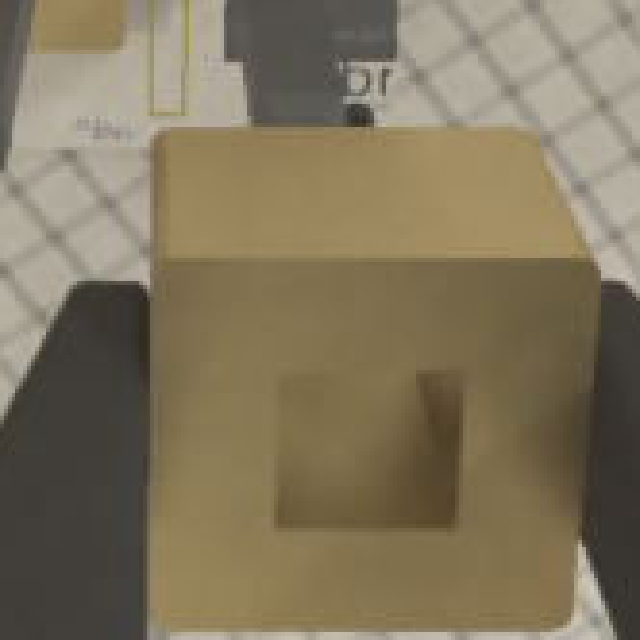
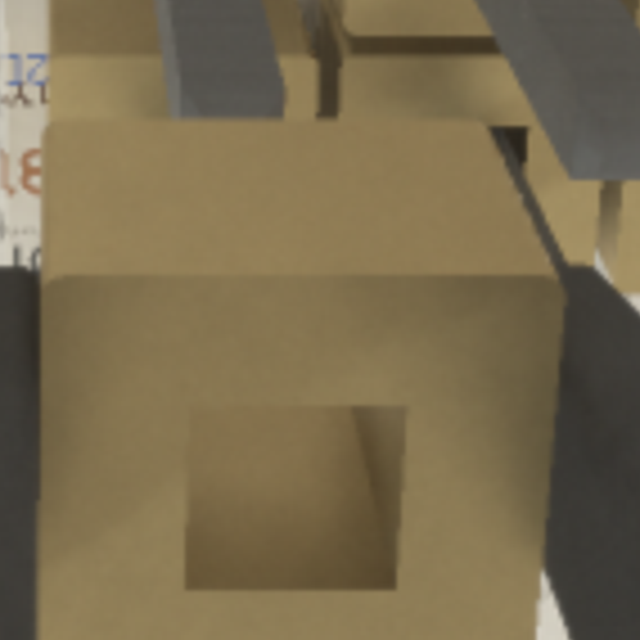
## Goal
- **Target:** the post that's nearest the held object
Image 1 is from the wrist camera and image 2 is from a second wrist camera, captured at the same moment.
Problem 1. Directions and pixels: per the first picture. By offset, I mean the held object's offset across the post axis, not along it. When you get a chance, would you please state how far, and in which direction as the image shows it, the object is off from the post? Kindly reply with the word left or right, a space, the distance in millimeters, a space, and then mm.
right 0.6 mm

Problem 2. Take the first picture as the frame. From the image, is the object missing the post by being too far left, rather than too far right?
No

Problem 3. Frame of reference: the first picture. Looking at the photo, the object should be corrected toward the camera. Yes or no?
Yes

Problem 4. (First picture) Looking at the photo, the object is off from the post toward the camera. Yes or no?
No

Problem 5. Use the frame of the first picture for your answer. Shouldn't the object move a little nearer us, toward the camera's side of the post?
Yes
